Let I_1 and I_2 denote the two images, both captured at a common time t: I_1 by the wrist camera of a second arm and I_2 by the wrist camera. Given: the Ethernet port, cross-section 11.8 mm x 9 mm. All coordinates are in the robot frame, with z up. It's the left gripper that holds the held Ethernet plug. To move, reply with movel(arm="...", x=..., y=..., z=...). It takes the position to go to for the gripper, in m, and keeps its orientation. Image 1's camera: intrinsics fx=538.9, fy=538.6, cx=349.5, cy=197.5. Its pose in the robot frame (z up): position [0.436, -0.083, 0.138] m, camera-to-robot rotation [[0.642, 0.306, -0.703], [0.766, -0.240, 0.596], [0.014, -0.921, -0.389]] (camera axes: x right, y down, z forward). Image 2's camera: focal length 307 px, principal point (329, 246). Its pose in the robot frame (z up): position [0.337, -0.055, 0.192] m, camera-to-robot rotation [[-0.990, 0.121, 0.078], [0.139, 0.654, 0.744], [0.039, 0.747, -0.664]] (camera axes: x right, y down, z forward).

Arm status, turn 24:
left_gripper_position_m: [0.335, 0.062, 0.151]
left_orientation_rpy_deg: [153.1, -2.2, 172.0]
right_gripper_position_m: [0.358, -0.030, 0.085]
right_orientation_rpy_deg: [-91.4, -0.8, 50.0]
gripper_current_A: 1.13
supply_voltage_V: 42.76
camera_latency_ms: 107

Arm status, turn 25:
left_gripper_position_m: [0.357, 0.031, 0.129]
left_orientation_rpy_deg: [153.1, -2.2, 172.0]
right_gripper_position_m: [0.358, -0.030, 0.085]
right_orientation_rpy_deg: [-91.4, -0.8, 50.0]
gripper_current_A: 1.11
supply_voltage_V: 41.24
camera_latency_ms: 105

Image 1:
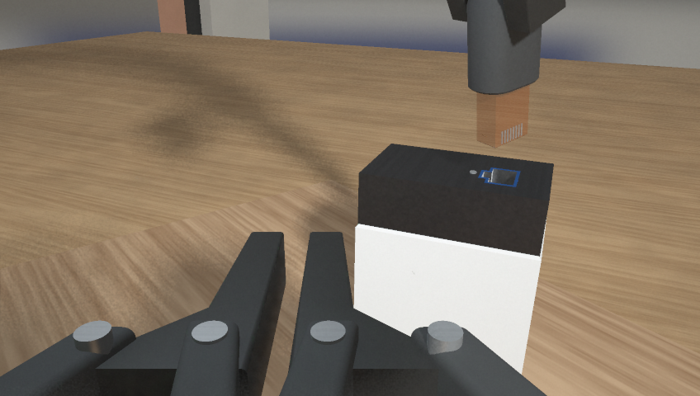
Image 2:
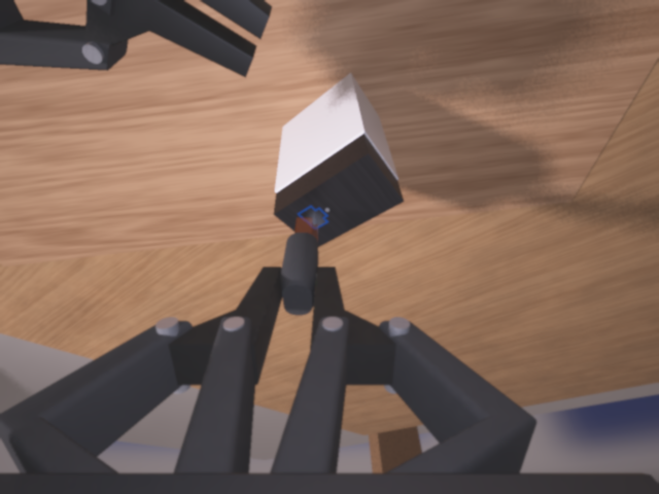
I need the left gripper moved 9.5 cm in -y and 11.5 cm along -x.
movel(arm="left", x=0.242, y=-0.064, z=0.129)
